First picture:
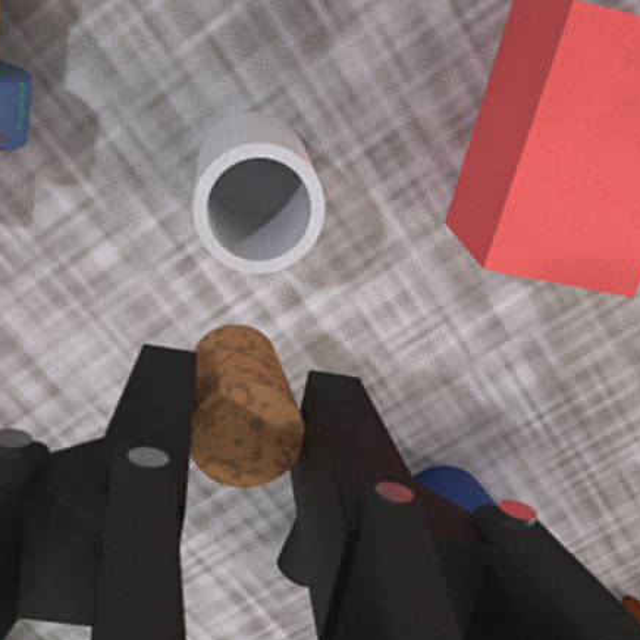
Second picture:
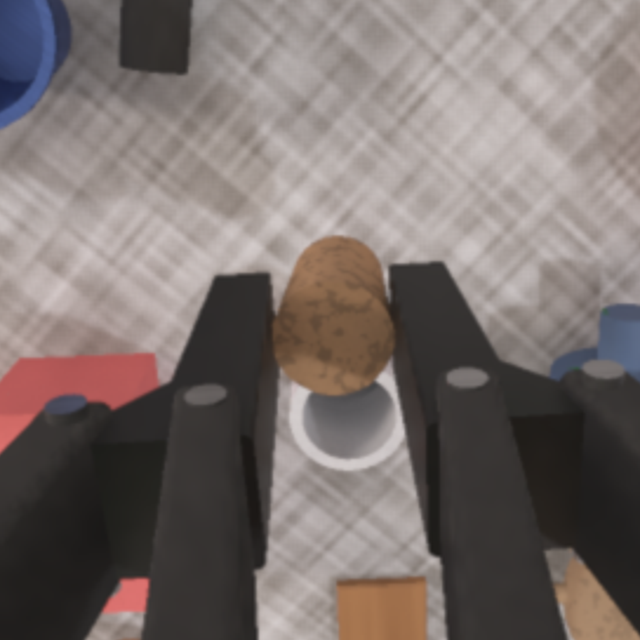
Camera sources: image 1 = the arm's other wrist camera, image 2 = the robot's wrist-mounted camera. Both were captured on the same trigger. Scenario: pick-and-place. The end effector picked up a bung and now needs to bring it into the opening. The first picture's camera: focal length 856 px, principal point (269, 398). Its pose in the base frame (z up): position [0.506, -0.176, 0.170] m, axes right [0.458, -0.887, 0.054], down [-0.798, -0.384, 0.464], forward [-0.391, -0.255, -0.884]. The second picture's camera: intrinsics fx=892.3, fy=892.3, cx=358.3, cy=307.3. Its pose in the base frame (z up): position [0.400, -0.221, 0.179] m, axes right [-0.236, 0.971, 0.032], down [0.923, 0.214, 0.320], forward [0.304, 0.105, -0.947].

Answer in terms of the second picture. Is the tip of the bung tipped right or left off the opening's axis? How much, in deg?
Right, 2 degrees
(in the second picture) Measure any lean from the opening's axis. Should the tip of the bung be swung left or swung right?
It should be swung left.
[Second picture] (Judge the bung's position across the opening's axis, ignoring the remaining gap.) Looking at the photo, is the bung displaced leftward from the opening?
Yes
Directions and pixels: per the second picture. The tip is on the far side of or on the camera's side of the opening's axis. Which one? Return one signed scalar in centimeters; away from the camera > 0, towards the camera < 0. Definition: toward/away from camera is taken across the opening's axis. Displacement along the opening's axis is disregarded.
-2.9
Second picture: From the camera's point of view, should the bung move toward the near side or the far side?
Toward the far side.
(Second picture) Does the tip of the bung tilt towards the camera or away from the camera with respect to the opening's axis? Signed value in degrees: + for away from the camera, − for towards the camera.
-2
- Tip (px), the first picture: (234, 365)
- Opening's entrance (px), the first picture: (259, 210)
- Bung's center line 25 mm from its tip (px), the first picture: (244, 427)
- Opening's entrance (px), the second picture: (349, 417)
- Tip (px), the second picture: (338, 279)
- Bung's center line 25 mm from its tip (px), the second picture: (333, 331)
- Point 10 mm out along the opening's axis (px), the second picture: (350, 440)
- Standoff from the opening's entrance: 0.3 cm
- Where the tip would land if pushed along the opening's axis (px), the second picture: (338, 274)
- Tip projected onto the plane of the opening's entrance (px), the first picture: (234, 358)
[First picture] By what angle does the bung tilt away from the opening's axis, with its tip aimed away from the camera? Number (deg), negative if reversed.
1
